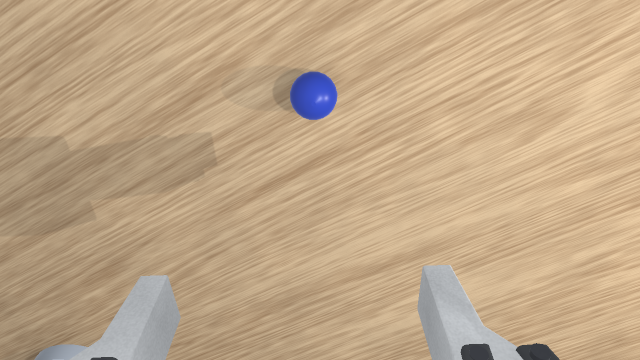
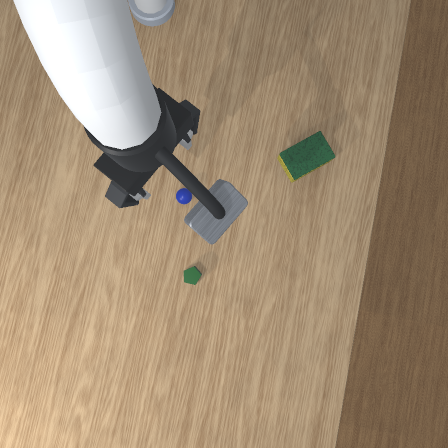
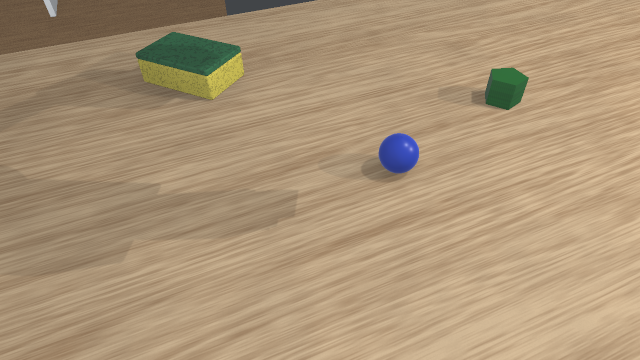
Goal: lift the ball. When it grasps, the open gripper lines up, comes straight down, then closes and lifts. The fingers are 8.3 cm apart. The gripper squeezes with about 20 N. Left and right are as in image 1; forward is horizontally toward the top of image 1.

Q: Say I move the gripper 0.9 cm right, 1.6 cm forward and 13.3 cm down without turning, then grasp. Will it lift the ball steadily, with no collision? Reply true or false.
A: false
